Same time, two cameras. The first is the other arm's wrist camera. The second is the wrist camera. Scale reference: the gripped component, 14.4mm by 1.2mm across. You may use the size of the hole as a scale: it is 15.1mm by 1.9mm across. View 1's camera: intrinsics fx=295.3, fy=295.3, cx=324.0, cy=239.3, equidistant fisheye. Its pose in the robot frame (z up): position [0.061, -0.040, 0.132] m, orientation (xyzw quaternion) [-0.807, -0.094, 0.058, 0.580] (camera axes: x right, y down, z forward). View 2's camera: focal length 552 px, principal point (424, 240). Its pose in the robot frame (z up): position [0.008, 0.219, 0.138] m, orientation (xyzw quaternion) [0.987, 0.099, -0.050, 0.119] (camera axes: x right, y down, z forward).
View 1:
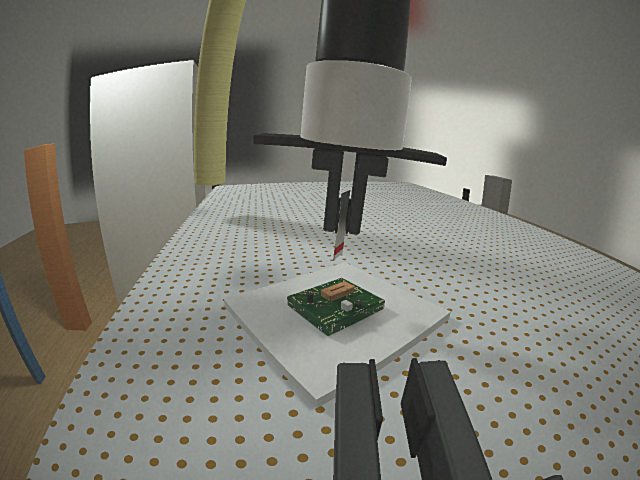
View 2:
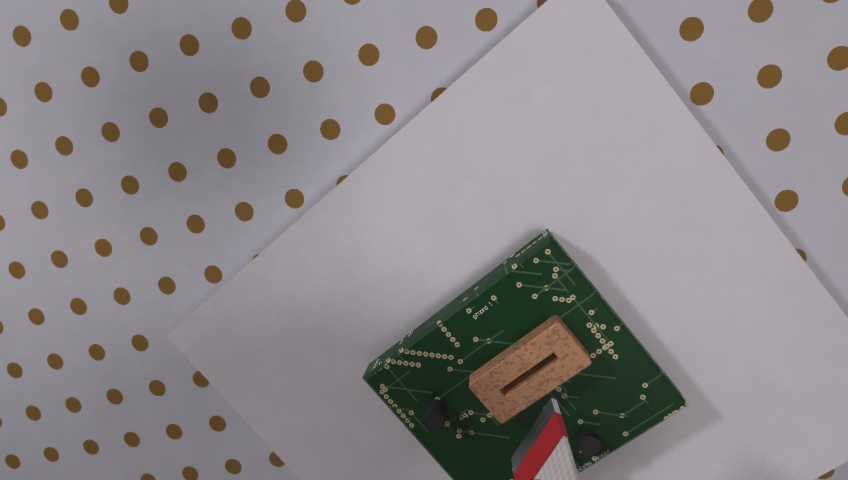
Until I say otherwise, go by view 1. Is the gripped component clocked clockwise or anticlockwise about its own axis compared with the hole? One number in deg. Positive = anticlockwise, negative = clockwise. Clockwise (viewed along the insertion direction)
+24
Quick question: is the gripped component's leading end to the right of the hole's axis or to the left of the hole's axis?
Left
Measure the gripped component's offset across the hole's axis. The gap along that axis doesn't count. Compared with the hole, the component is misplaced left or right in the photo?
Left
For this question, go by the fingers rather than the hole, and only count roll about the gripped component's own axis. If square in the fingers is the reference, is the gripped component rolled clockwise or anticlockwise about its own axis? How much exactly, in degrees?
Clockwise, 25°
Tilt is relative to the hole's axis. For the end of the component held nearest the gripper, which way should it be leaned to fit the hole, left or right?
left
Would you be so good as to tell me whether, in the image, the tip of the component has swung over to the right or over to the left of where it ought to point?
It has swung 5° over to the left.
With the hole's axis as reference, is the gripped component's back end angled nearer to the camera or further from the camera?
Nearer
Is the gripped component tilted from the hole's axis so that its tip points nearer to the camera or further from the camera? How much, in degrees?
Further, 5°
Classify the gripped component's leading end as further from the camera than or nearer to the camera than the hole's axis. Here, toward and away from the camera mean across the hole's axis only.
Further
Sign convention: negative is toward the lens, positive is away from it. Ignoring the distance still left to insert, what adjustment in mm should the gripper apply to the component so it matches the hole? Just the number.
-2.5
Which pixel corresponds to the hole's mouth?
(338, 288)
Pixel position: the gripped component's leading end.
(338, 256)
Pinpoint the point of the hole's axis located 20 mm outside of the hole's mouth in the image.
(338, 264)
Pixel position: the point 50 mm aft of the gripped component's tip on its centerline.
(345, 192)
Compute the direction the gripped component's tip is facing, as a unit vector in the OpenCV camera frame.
[-0.09, 0.91, 0.41]
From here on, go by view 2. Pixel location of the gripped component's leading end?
(533, 429)
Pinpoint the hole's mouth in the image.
(529, 375)
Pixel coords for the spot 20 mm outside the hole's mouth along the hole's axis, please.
(535, 424)
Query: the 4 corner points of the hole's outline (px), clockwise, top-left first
(499, 390), (553, 353), (559, 359), (504, 396)
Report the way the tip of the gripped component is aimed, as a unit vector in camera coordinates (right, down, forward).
[0.04, -0.32, 0.95]
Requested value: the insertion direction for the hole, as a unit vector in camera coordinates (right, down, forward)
[0.12, -0.22, 0.97]
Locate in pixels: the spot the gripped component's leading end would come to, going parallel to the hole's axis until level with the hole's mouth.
(525, 364)
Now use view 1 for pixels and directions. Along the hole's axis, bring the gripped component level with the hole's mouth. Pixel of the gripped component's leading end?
(336, 286)
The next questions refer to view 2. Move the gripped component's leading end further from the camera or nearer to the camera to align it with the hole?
Further
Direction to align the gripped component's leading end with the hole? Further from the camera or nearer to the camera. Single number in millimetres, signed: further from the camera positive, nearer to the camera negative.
+2.6
